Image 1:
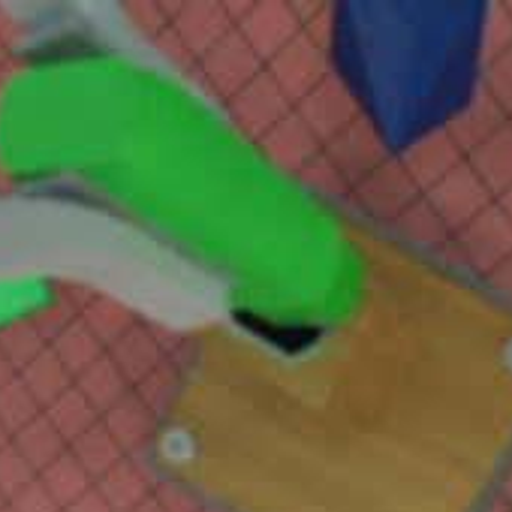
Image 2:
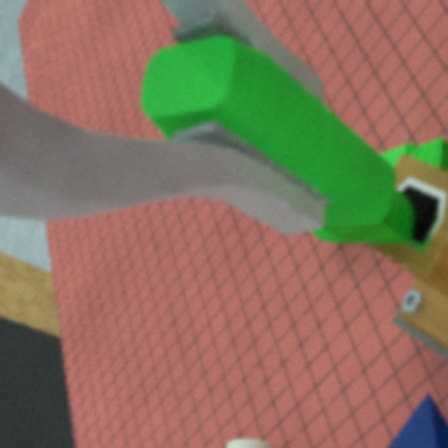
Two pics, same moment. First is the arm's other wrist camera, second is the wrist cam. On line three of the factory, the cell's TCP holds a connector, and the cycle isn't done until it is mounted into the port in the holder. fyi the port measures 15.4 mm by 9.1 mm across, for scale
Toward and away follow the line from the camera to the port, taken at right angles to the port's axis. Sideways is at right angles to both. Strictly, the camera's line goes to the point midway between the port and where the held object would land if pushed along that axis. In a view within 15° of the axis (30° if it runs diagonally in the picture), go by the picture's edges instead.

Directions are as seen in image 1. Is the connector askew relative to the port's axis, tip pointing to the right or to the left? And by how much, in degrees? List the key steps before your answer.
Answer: Tip at (312, 294)
50 mm back along its center line: (82, 132)
If it were straight, that would be at (175, 184)
The difference has a component of 97.5 px to the left
At about 9.3 px/mm, that's 97.5 / 9.3 = 10.5 mm
Its back end leans asin(10.5 / 50) = 12° that way, so its tip points to the right
So: Right, 12°
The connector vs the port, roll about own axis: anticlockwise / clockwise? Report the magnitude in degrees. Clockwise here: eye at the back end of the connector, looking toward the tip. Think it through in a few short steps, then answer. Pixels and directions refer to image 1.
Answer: Across its tip, its midline runs from (307, 325) to (316, 262)
Matched to the port, that would run from (297, 323) to (327, 265)
So it's rolled about 24° anticlockwise
So: Anticlockwise, 24°
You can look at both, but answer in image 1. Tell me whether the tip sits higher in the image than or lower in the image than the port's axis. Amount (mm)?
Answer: Higher, 1.6 mm
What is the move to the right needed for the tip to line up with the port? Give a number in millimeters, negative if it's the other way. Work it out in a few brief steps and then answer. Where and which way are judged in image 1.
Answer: Tip at (312, 294), port at (276, 311)
Gap along the axis ≈ 2.1 mm
Pushed straight in, it lands at (316, 297)
Its miss has a component of 39.5 px to the right
Scale that way ≈ 6.59 px/mm
Offset = 39.5 / 6.59 = 6.0 mm
So: -6.0
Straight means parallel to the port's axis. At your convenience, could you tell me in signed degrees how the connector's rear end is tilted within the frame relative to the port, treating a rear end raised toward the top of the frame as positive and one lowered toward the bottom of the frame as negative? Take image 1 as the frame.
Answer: +7°
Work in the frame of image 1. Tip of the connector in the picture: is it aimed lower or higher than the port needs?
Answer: lower
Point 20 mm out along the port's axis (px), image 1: (230, 280)
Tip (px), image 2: (381, 221)
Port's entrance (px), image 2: (412, 212)
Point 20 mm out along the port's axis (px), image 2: (340, 159)
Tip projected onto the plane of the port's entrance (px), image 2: (388, 226)
